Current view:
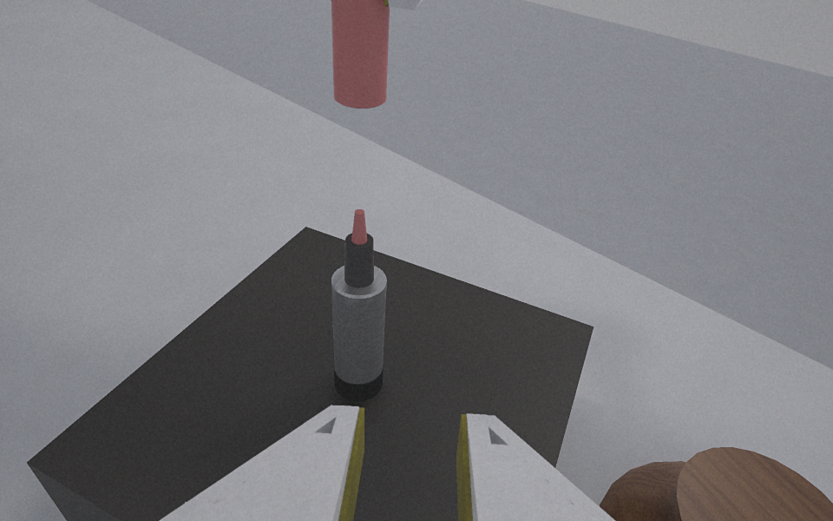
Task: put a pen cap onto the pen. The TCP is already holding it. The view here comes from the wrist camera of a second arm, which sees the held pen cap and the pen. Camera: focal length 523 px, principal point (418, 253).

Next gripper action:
It's lined up and straight, so slide it straight on.
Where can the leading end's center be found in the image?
(360, 98)
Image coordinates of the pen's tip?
(359, 211)
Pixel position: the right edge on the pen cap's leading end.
(386, 99)
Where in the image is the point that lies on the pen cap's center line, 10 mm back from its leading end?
(360, 50)
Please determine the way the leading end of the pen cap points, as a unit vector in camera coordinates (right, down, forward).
[-0.07, 0.79, 0.61]
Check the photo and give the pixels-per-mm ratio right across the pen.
4.1
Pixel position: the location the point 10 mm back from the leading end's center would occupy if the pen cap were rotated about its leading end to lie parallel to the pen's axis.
(360, 50)
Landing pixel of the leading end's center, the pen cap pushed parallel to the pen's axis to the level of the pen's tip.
(359, 211)
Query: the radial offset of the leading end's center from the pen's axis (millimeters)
0.0
